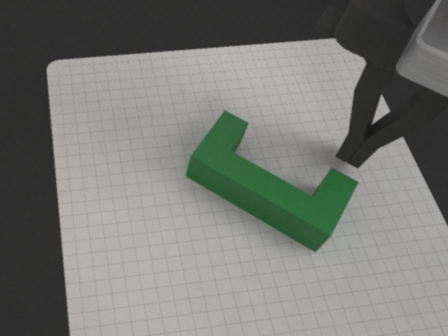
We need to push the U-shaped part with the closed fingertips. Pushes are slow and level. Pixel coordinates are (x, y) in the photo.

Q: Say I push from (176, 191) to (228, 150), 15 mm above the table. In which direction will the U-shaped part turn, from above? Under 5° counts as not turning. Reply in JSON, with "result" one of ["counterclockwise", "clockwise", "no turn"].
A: {"result": "clockwise"}
